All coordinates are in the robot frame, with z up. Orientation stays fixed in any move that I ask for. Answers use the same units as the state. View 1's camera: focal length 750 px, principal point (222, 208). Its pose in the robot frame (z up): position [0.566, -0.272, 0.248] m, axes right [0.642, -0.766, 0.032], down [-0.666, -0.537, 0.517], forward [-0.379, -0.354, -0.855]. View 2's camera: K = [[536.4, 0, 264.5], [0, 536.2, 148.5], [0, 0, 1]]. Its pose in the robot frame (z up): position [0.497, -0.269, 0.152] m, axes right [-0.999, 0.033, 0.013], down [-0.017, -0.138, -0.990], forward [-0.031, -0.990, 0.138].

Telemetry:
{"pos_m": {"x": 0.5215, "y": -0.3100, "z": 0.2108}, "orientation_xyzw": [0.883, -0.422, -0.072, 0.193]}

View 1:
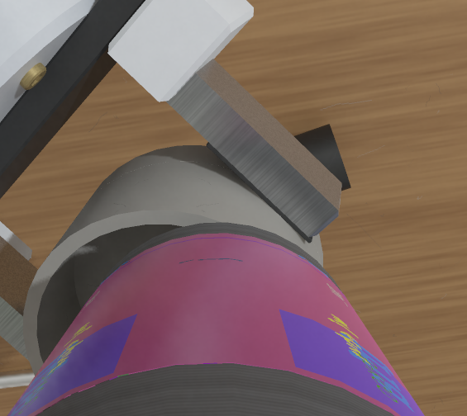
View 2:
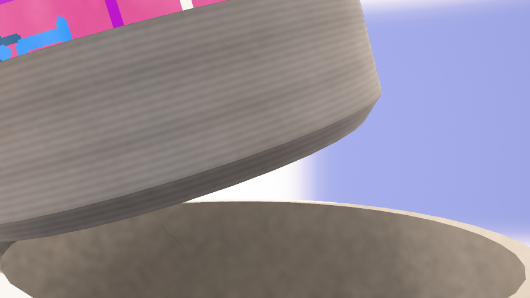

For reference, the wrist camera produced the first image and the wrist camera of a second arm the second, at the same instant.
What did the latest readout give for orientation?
[0.883, -0.422, -0.072, 0.193]

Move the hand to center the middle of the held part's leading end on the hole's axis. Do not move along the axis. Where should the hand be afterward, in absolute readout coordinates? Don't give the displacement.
{"x": 0.5125, "y": -0.3056, "z": 0.2099}

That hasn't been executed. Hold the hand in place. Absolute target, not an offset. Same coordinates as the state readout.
{"x": 0.5215, "y": -0.3100, "z": 0.2108}
